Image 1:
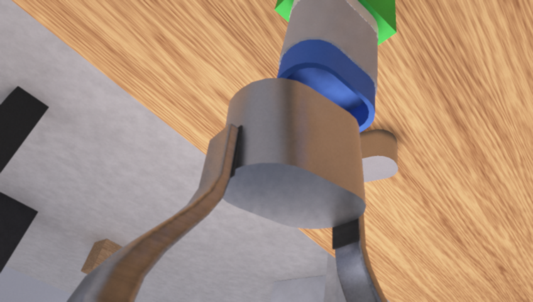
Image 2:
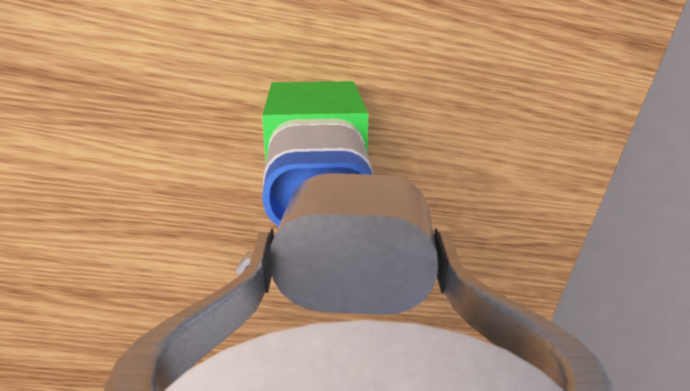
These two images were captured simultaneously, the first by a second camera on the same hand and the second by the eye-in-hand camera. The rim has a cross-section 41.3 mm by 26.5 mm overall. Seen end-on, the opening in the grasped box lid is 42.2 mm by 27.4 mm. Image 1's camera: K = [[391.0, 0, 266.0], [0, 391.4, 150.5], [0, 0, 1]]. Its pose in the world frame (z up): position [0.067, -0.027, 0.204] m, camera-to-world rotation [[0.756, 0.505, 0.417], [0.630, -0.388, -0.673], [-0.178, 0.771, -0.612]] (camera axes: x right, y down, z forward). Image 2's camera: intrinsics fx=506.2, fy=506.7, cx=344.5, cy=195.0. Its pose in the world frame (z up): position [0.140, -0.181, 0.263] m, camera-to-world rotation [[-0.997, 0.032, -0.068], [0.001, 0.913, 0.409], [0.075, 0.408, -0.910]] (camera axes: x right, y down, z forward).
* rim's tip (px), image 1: [324, 103]
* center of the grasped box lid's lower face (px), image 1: [294, 121]
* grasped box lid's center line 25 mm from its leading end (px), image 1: [293, 187]
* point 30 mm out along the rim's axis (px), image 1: [317, 166]
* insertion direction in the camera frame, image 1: [0.18, -0.77, 0.61]
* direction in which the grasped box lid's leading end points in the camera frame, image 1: [0.06, -0.84, 0.54]
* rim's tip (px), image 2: [320, 197]
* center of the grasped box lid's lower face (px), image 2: [358, 218]
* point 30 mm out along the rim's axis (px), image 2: [322, 237]
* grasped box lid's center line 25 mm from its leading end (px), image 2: [353, 258]
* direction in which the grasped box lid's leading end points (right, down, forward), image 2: [0.08, -0.41, 0.91]
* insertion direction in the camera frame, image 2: [-0.08, -0.41, 0.91]
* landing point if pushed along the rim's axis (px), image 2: [353, 196]
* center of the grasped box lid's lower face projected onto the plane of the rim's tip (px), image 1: [301, 85]
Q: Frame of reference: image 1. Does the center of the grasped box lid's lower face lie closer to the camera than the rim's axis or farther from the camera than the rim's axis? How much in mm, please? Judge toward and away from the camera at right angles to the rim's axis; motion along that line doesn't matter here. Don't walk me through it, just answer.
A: closer, 7 mm
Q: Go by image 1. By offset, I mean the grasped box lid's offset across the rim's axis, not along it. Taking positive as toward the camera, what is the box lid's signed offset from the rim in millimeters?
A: +7 mm
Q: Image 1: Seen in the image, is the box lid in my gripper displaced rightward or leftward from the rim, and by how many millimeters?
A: Leftward, 10 mm
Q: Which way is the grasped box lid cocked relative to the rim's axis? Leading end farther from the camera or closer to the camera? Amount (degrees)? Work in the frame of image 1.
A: closer, 5.4 degrees
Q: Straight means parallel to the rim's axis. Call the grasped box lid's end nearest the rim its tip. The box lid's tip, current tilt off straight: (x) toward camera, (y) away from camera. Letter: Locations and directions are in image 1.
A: x
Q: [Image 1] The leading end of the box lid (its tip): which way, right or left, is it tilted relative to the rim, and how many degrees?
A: Left, 6.9°
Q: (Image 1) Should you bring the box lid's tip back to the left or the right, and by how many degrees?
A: The right, 6.9°
